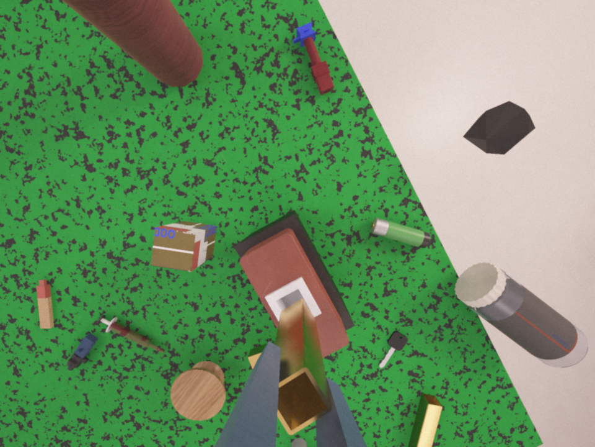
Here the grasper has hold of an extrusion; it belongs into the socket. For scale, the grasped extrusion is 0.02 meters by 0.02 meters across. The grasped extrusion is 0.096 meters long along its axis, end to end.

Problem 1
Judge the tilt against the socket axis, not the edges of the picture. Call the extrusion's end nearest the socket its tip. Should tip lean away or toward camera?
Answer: toward

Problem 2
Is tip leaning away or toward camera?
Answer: away

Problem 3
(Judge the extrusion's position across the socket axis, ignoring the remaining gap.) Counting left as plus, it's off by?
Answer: -4 mm

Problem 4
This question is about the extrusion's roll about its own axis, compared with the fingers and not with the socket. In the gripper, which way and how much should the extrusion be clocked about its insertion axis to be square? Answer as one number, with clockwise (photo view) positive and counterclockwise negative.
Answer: -26°

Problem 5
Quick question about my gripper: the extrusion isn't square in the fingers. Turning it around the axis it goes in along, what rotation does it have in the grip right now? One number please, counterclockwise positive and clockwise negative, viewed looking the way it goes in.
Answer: -26°

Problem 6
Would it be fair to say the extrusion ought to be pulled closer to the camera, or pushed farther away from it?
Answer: pulled

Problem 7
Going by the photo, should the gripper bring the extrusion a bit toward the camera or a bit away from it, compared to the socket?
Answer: A bit toward the camera, 2 mm.

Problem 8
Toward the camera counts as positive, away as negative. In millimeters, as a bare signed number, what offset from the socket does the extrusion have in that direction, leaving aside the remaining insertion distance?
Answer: -2
